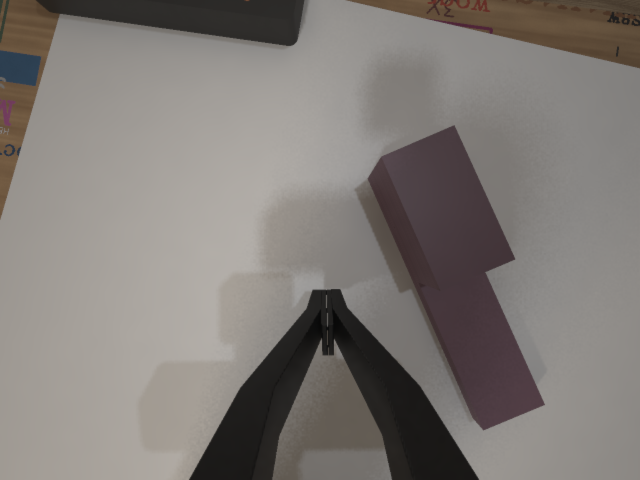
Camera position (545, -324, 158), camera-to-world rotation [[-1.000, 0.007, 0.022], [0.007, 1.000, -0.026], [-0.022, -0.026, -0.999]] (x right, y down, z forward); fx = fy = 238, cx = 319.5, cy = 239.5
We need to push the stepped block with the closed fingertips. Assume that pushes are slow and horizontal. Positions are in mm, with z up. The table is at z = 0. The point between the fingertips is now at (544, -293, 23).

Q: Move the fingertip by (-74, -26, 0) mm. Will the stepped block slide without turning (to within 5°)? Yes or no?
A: No

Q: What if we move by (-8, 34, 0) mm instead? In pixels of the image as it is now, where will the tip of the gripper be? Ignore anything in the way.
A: (341, 363)

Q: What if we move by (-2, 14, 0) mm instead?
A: (330, 327)
